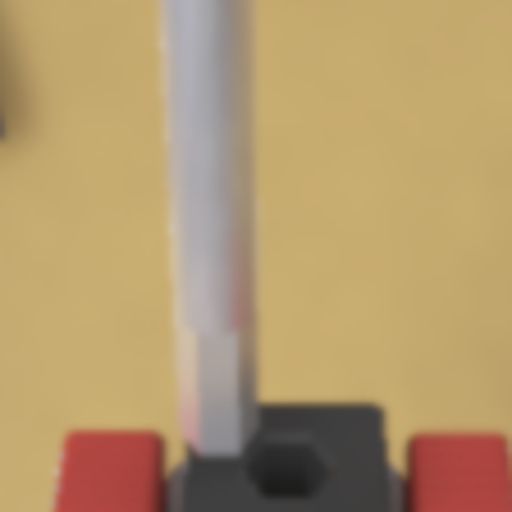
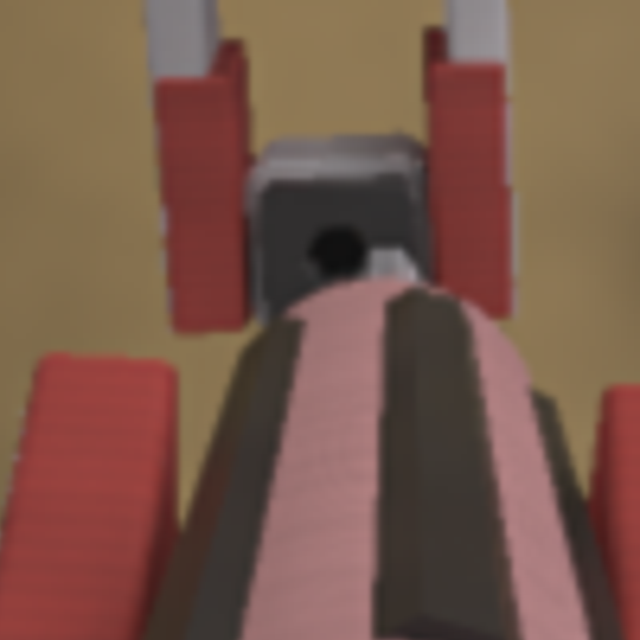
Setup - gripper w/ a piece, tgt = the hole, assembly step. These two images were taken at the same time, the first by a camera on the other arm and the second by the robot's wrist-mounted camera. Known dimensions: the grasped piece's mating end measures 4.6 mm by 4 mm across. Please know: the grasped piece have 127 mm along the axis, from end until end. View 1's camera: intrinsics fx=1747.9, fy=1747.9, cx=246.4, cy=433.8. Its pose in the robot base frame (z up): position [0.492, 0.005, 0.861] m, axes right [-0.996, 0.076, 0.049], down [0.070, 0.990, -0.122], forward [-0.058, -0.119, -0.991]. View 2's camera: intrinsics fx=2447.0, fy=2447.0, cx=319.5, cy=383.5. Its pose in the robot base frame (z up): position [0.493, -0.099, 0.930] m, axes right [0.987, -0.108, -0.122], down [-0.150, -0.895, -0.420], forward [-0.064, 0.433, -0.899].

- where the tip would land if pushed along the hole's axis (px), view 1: [219, 448]
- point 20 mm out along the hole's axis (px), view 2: [330, 300]
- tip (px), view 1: [219, 433]
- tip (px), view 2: [388, 273]
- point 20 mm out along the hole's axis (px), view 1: [290, 198]
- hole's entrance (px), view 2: [337, 257]
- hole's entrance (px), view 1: [286, 465]
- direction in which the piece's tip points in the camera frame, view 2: [0.03, -0.21, 0.98]
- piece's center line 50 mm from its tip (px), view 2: [384, 410]
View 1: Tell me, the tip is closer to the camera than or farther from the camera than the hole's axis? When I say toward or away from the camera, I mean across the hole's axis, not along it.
farther
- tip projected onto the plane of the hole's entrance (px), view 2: [388, 271]
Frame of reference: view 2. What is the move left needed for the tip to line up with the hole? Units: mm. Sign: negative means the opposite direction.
4.1
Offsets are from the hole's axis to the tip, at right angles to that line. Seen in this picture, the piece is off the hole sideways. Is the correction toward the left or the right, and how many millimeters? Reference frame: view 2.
Toward the left, 4.1 mm
